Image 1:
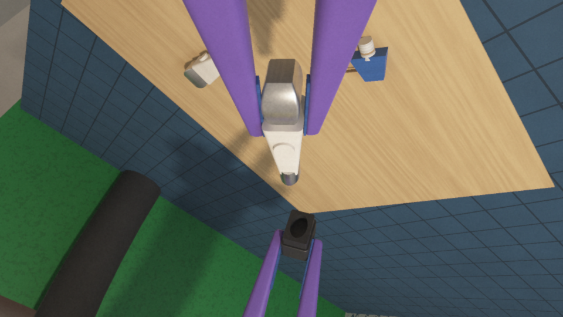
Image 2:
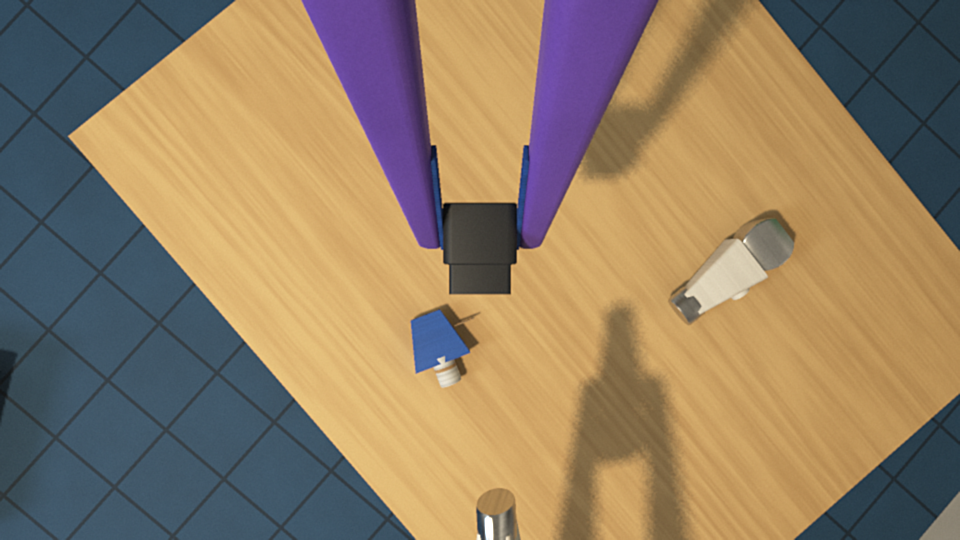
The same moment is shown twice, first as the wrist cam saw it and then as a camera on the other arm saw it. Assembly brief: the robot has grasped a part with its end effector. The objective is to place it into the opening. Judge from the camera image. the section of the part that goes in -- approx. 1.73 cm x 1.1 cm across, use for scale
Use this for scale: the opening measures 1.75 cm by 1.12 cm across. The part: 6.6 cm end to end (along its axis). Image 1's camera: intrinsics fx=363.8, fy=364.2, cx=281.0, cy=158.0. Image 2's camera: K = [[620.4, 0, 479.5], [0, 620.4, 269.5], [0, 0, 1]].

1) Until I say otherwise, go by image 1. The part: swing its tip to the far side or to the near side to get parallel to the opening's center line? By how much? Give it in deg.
3° to the far side
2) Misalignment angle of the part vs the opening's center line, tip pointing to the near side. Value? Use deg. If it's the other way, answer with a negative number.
3
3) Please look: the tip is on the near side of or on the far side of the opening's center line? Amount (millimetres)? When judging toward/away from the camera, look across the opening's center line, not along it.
0.1 mm to the near side
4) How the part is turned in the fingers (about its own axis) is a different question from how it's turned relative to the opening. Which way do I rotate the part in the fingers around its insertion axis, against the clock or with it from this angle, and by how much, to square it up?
Against the clock, 7°
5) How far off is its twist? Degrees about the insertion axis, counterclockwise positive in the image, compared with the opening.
+11
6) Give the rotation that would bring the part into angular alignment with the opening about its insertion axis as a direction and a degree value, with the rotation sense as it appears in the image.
clockwise 11 deg
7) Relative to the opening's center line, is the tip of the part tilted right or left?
right
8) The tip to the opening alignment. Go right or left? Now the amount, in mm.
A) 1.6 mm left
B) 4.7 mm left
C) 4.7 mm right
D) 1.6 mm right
C
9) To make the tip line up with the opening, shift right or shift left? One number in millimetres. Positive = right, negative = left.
4.7
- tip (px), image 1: [290, 173]
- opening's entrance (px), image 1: [298, 226]
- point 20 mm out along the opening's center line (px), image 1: [298, 210]
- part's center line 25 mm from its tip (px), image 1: [287, 141]
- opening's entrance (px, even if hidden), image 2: [480, 290]
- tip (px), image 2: [495, 500]
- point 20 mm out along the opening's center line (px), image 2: [480, 361]
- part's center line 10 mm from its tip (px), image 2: [497, 534]
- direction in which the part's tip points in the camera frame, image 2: [-0.05, -0.99, -0.09]
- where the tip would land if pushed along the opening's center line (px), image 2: [496, 291]
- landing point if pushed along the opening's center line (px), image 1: [291, 226]
